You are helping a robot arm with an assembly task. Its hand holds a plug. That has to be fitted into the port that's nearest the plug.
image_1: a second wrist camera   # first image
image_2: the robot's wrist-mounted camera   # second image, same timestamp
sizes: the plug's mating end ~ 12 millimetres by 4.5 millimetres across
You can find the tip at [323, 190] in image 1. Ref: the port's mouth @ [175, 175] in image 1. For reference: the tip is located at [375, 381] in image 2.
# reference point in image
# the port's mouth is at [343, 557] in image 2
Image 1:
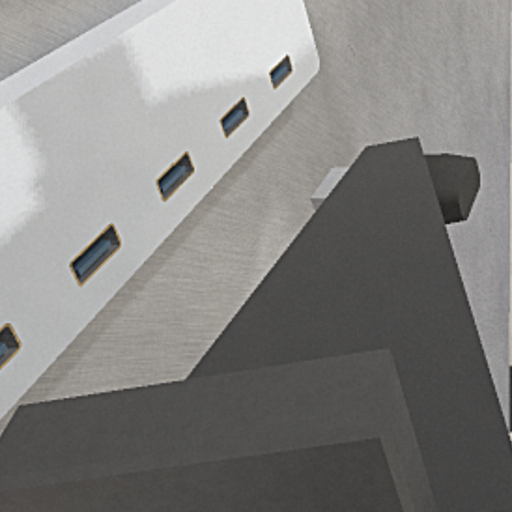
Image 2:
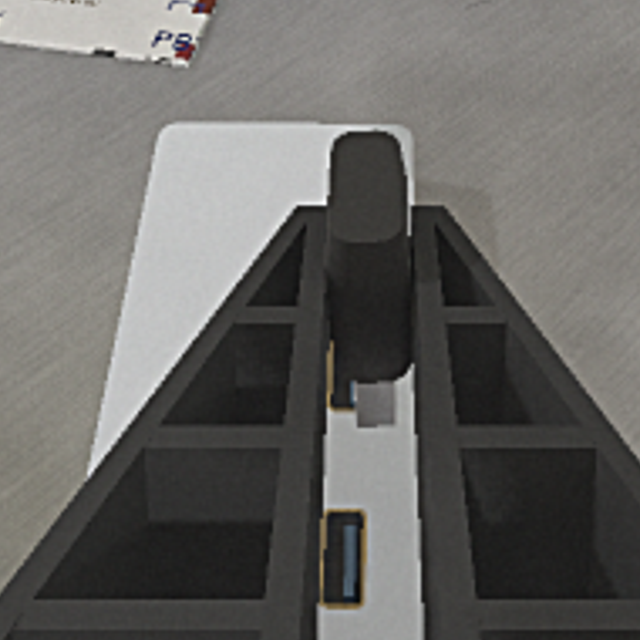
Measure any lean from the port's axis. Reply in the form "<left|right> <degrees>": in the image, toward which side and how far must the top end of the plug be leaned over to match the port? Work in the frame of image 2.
right 1.9
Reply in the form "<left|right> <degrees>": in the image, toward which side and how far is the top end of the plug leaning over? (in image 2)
left 1.9
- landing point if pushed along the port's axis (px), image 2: [375, 560]
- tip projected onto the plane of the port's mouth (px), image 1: [180, 191]
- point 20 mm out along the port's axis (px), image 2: [341, 469]
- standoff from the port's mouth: 38.2 mm
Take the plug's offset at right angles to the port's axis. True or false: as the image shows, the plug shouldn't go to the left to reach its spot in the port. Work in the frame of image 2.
False
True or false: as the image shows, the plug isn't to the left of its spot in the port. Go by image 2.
True
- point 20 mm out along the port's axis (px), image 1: [248, 174]
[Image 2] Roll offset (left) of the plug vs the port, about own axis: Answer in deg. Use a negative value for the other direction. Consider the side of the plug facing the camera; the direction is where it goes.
-0.7
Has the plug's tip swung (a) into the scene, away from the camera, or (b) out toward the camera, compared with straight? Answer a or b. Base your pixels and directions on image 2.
a
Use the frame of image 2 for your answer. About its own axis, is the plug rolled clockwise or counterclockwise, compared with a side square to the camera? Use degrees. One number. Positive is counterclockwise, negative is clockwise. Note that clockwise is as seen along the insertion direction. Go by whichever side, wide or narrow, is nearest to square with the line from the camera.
-2.4
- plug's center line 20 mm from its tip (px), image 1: [407, 189]
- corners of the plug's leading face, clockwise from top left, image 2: [357, 337], [394, 337], [395, 427], [356, 428]
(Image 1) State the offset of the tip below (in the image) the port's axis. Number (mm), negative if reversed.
+3.8
